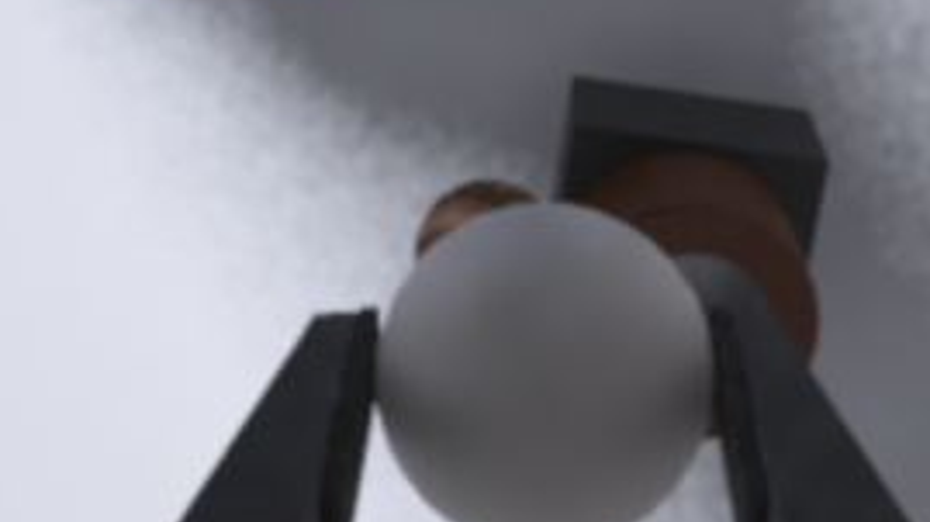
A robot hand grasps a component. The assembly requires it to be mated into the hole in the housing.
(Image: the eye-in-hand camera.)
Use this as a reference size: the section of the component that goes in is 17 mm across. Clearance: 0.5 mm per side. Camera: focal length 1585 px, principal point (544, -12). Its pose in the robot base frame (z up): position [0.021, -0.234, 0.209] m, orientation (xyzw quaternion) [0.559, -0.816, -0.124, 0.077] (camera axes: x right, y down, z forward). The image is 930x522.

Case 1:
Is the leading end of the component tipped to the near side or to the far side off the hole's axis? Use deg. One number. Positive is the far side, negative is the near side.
1
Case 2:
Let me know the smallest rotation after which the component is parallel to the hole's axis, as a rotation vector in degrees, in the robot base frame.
[-11, 2, 1]
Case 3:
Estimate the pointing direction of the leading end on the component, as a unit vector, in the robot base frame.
[-0.04, 0.23, -0.97]
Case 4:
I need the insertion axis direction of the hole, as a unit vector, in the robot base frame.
[-0.07, 0.04, -1.00]
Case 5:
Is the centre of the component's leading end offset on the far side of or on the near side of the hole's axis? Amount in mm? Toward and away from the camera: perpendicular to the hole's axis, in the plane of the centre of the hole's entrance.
near side, 13.8 mm
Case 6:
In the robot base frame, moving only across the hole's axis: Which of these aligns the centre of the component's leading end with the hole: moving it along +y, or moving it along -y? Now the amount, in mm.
-y, 18.6 mm
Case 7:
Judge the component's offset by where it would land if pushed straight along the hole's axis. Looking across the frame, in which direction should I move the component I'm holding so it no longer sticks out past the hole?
To the right.
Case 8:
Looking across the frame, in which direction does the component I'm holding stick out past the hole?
To the left.
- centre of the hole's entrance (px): (693, 326)
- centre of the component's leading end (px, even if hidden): (485, 246)
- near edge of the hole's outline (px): (688, 255)
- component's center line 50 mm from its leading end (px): (574, 439)
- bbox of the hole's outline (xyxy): [617, 254, 768, 395]
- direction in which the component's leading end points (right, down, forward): [-0.19, -0.17, 0.97]
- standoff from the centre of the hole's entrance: 4.7 mm
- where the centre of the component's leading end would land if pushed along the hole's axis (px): (486, 231)
